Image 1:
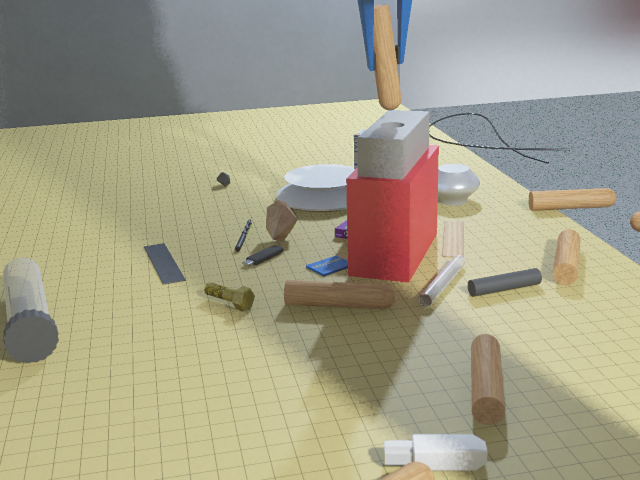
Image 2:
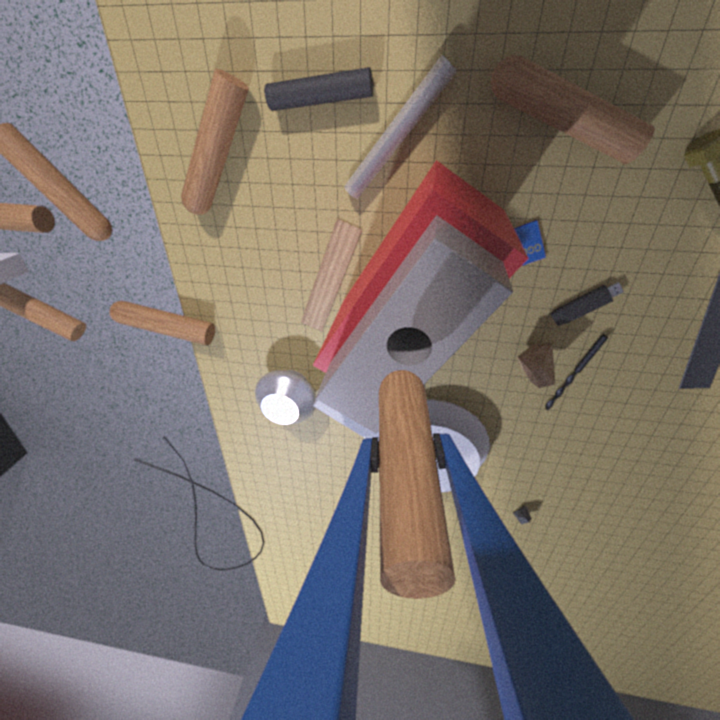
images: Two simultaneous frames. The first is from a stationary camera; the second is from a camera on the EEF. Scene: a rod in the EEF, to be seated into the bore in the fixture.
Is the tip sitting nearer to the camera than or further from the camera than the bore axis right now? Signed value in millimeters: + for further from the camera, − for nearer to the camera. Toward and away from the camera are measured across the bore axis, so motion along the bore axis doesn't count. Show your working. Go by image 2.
Image 2: tip at (400, 379), bore at (409, 346)
Image 1: tip at (391, 109), bore at (392, 124)
Let g be the gap along the axis, d the offset away from image 2's camera, and s the offset to the right in image 2
s ≈ -1.5 mm
In image 2 it looks 13.7 mm out along the axis: 0.53 g + 0.85 d + 0.01 s = 13.7
In image 1 it looks 11.9 mm out along the axis: 0.97 g + 0.23 d - 0.06 s = 11.9
Solving: g = 9.8 mm, d = 10.0 mm
Final answer: 10.0
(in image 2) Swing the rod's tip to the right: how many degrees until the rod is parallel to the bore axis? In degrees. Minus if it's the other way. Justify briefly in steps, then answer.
Tip at (400, 379)
50 mm back along its center line: (408, 477)
If it were straight, that would be at (386, 475)
The difference has a component of 22.4 px to the right
At about 3.26 px/mm, that's 22.4 / 3.26 = 6.9 mm
Its rear end leans asin(6.9 / 50) = 8° that way, so its tip points to the left
Final answer: 8
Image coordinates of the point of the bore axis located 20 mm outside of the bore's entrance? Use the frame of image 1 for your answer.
(392, 99)
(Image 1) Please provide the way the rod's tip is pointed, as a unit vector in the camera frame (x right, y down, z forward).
[0.17, 0.91, 0.39]
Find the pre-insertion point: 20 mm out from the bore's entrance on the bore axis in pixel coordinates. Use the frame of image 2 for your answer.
(405, 375)
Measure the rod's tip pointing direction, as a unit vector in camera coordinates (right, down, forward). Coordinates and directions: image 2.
[0.03, -0.57, 0.82]
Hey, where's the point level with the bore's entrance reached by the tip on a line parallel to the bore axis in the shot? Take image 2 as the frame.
(402, 365)
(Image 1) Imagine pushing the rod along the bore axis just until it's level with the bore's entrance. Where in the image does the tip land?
(391, 121)
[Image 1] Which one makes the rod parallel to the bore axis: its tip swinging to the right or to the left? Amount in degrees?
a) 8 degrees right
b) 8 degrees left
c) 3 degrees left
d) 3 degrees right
b
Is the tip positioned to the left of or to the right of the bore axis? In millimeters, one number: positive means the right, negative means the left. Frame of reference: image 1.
-0.9
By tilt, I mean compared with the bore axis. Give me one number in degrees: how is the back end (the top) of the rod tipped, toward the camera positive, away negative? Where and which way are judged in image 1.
+2°
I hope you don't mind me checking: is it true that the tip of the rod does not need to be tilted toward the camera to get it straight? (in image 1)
No
